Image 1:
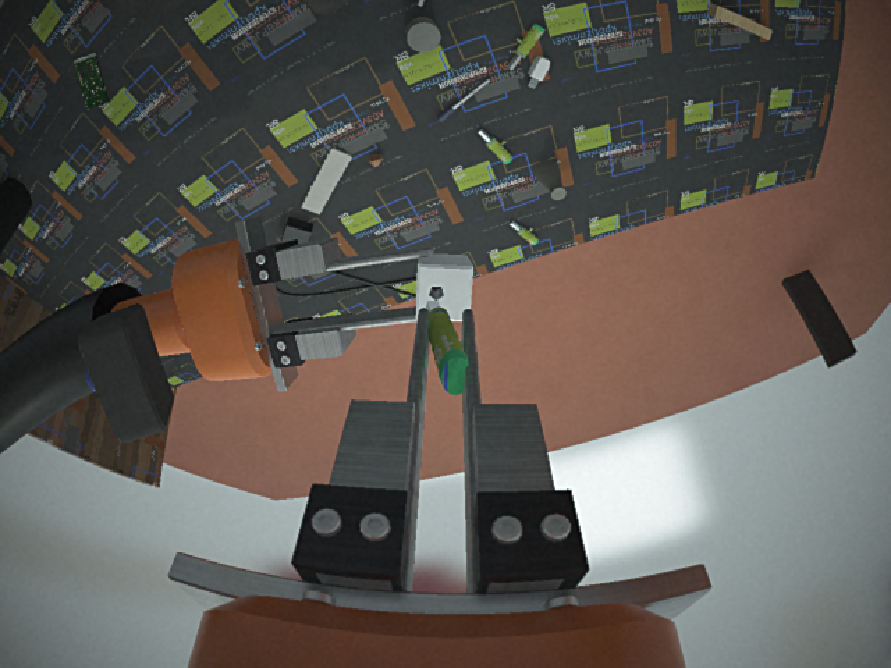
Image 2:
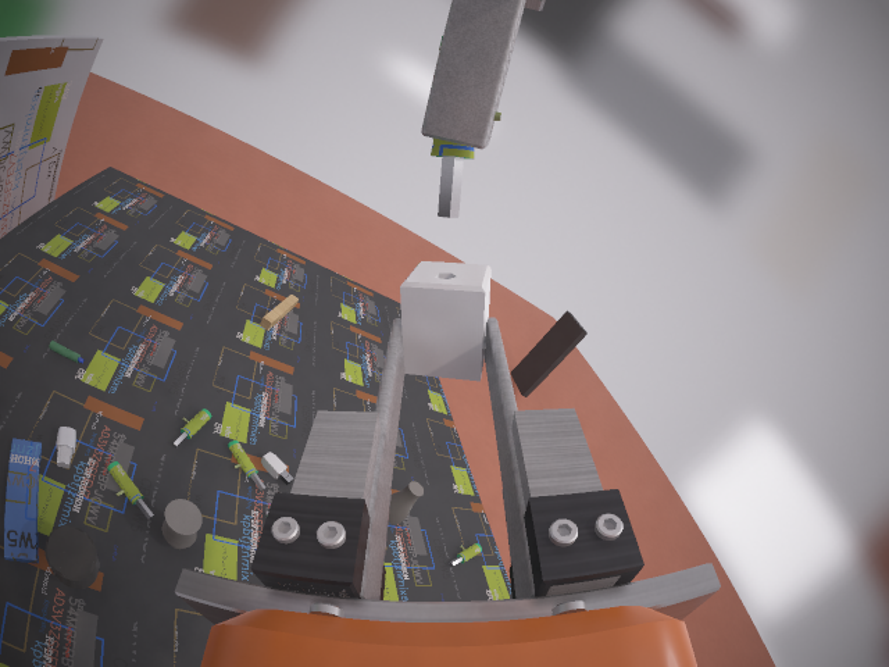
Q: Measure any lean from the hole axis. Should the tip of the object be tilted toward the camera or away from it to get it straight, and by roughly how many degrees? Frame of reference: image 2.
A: Away from the camera, 5.3°
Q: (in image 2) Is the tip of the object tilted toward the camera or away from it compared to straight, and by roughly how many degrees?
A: Toward the camera, 5.3°
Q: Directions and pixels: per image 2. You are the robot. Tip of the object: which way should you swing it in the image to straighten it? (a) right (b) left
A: a
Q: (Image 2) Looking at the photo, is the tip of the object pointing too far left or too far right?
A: It's pointing too far left.
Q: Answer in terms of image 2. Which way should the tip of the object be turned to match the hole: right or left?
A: Right
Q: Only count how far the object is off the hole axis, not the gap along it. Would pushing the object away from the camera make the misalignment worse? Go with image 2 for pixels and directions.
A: No
